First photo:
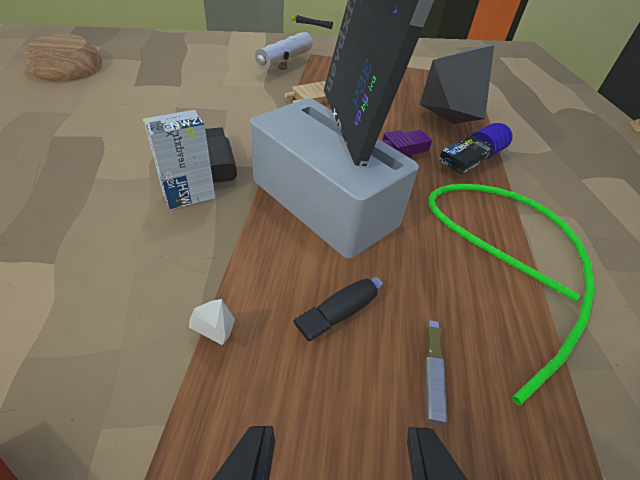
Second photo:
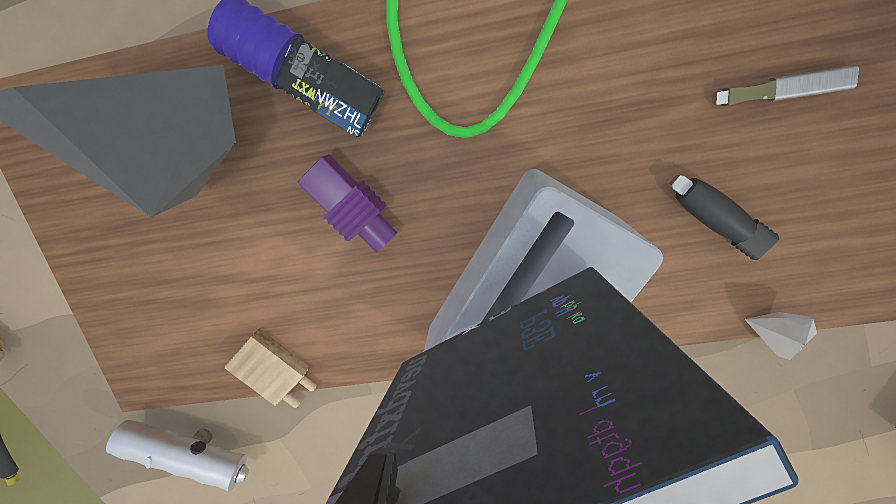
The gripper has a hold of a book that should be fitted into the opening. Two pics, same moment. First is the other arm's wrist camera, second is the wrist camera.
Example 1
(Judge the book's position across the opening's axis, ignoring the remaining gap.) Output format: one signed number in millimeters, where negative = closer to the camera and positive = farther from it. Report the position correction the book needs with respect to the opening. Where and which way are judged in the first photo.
-4
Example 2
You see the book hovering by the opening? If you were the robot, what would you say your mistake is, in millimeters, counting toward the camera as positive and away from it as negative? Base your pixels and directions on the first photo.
-4 mm
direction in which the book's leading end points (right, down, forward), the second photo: [0.12, -0.16, 0.98]
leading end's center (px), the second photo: (497, 324)
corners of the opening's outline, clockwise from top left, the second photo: (556, 209), (576, 221), (460, 389), (442, 379)
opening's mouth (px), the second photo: (504, 306)
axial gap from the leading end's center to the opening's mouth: 5 mm
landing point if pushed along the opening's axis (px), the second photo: (496, 319)
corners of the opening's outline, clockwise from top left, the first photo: (300, 109), (310, 106), (404, 165), (395, 170)
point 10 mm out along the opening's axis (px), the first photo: (350, 122)
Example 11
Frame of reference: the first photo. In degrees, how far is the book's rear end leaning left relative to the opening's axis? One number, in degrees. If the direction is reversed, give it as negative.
-10
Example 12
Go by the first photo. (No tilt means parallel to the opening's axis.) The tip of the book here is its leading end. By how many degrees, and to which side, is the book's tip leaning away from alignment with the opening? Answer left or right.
10 degrees, left
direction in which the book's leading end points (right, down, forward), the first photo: [-0.24, 0.66, 0.71]
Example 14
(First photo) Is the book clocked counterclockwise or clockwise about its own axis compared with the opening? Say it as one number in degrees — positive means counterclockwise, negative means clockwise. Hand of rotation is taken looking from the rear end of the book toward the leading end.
-30
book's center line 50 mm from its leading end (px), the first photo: (367, 50)
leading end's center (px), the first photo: (342, 124)
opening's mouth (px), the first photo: (348, 135)
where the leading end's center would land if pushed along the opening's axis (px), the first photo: (341, 131)
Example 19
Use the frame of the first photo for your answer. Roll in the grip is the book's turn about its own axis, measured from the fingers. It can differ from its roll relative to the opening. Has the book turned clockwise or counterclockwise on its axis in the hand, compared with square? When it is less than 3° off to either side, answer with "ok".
counterclockwise
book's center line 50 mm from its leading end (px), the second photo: (495, 379)
